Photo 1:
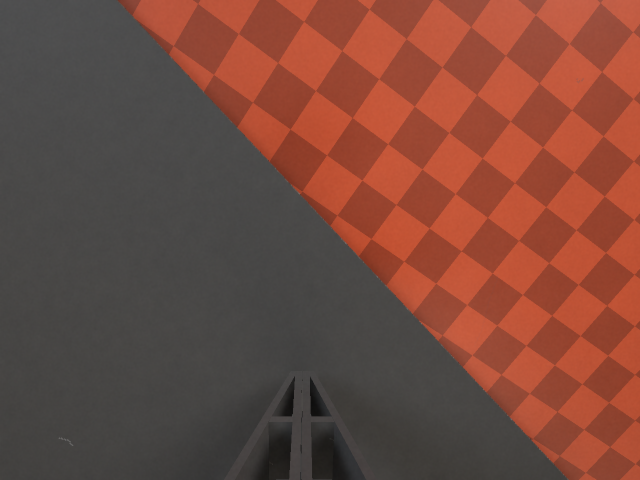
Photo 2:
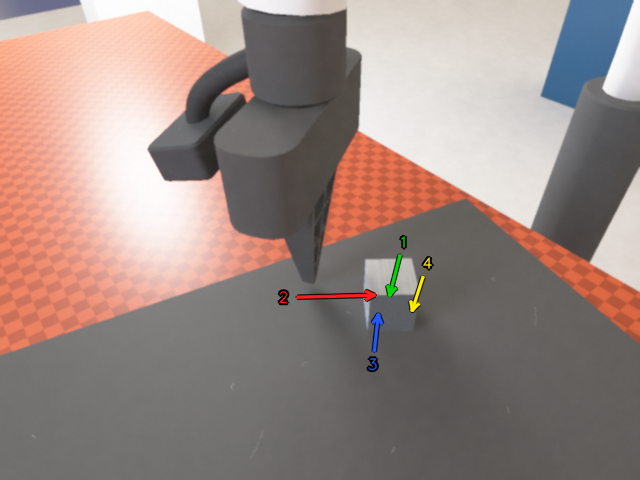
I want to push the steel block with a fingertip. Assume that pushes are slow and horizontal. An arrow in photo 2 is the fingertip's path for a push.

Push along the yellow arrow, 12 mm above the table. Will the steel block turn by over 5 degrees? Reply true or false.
true
